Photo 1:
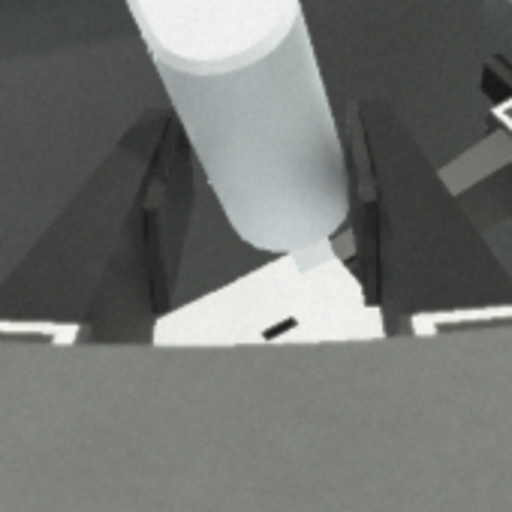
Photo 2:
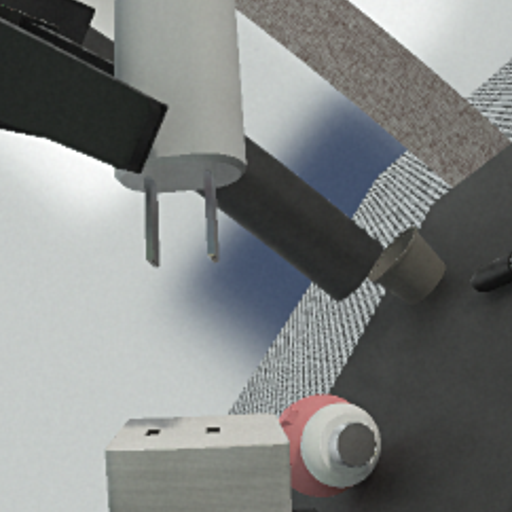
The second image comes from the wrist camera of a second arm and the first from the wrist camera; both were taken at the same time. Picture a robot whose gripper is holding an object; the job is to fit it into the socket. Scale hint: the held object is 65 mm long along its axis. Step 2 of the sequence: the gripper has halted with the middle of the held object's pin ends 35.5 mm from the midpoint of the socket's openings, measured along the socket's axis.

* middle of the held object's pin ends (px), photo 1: (300, 235)
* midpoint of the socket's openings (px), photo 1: (297, 351)
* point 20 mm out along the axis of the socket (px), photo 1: (293, 298)
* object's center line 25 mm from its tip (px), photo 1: (270, 157)
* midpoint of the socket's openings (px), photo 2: (183, 431)
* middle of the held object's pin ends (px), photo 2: (183, 262)
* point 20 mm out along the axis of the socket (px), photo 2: (178, 337)
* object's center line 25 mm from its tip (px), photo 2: (179, 149)
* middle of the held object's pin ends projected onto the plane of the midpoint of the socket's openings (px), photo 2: (190, 433)
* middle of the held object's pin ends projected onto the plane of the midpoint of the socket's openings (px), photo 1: (306, 337)
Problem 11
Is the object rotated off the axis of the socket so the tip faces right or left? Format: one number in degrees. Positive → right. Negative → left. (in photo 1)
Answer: 9
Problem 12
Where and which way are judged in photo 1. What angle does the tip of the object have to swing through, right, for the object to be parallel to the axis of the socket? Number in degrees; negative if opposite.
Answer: -9
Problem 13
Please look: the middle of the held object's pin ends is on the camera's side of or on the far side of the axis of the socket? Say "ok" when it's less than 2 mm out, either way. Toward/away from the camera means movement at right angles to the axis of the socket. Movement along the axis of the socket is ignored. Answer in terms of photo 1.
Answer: far side
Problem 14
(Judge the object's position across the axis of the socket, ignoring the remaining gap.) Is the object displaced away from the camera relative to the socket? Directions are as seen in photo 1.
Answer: Yes
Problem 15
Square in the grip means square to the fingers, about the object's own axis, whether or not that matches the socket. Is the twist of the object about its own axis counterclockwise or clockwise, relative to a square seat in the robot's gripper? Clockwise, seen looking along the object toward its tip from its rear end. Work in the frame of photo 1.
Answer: counterclockwise
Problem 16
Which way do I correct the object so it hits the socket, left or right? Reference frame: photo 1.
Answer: left
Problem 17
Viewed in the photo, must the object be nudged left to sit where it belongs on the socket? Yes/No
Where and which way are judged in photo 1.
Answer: Yes
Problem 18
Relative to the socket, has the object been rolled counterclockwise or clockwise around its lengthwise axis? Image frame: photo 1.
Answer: clockwise
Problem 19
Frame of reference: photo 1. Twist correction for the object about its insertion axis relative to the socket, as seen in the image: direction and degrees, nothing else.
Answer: counterclockwise 8°
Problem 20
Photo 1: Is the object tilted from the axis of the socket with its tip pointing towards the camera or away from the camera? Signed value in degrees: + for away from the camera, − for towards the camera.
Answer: 5
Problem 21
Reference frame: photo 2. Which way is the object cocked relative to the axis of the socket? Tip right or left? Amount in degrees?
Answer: 0°
